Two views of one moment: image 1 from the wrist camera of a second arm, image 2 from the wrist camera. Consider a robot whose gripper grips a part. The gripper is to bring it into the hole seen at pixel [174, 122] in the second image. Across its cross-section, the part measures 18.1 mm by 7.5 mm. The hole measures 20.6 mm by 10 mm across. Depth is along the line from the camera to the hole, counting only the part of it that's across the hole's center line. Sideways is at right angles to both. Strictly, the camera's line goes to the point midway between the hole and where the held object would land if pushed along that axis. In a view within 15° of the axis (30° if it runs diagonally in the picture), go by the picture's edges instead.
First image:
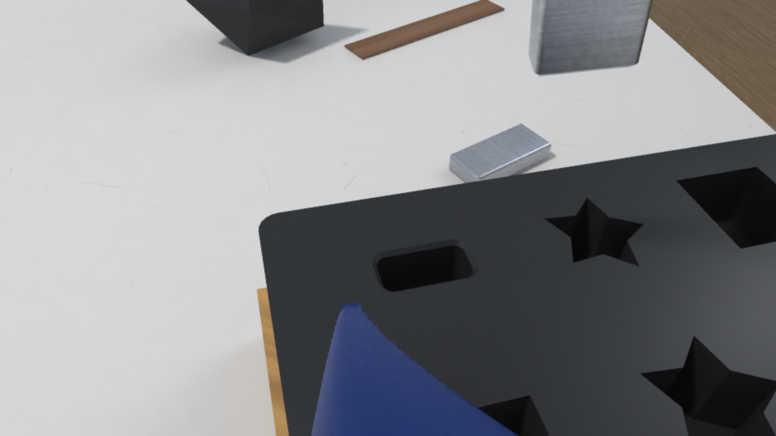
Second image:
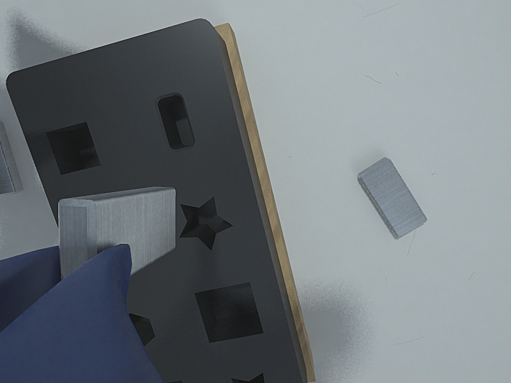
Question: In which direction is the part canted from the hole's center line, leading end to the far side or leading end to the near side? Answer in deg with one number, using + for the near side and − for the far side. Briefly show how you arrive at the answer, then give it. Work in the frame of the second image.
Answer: If it were straight, the part would be seen about 24° from end-on
It's seen about 24° from end-on
Its back end leans 24 - 24 = 0°
Final answer: 0
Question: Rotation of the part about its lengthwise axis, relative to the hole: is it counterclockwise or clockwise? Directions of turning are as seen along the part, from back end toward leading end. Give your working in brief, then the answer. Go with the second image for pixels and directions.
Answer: Across its leading end, its midline runs from (164, 245) to (164, 190)
Matched to the hole, that would run from (170, 244) to (158, 191)
So it's rolled about 14° clockwise
Final answer: Clockwise
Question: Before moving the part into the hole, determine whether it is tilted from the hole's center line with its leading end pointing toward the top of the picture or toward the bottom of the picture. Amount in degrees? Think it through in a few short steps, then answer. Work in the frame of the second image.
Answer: Leading end at (164, 217)
30 mm back along its center line: (106, 238)
If it were straight, that would be at (118, 259)
The difference has a component of 23.5 px toward the top of the picture
At about 4.81 px/mm, that's 23.5 / 4.81 = 4.9 mm
Its back end leans asin(4.9 / 30) = 9° that way, so its leading end points toward the bottom of the picture
Final answer: Down, 9 deg
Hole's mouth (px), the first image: (425, 264)
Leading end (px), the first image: (581, 63)
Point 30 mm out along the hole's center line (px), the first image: (435, 156)
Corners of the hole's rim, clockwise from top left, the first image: (374, 256), (461, 240), (477, 272), (385, 290)
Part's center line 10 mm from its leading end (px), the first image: (589, 12)
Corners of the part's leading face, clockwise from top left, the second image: (155, 190), (173, 190), (173, 245), (155, 244)
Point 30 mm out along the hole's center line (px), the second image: (147, 125)
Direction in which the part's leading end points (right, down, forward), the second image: [0.15, -0.07, 0.99]
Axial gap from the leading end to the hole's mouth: 44.7 mm
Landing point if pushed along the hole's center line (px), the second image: (198, 186)
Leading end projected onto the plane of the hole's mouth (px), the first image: (533, 237)
